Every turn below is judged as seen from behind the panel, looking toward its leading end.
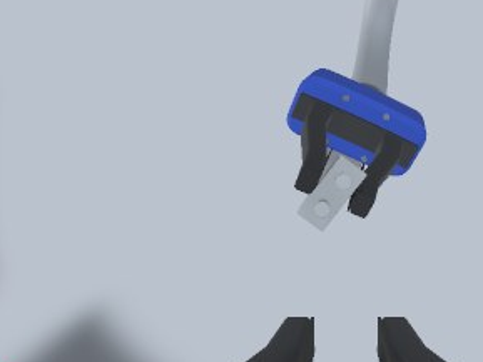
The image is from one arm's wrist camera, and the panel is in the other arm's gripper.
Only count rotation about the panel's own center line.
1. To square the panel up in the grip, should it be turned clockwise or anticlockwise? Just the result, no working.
clockwise
